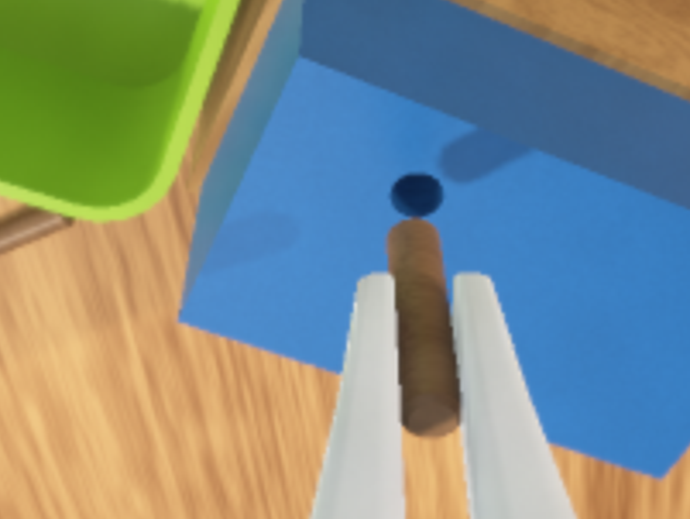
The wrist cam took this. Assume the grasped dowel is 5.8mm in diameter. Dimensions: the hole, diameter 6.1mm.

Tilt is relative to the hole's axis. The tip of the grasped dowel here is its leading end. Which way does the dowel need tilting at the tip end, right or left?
Right

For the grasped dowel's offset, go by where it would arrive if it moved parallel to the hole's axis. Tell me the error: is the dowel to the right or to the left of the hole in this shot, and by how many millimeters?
To the left, 0.8 millimeters

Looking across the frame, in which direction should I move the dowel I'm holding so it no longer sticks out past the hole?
To the right.
